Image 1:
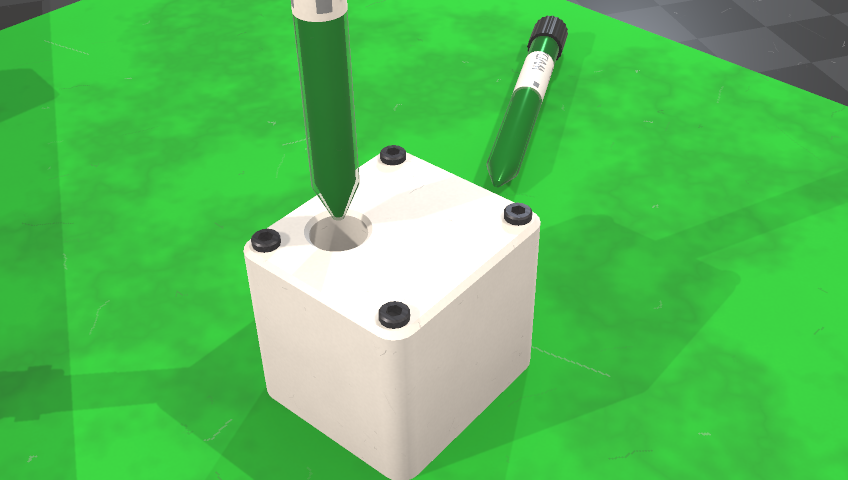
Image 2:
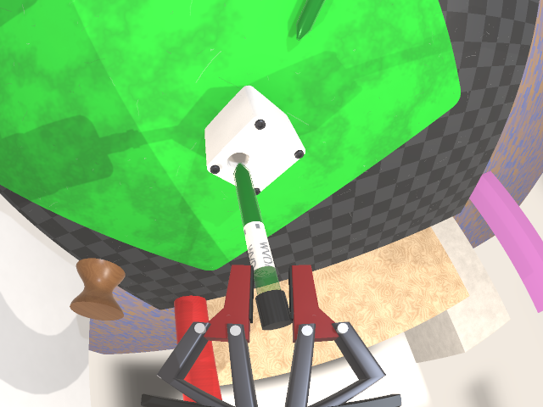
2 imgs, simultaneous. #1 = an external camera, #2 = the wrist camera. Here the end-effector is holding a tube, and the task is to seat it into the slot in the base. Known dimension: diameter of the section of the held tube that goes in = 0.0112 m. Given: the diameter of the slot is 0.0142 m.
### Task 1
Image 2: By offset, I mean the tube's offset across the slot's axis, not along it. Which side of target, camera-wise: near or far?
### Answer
Near.
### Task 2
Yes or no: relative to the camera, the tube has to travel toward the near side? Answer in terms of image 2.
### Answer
No
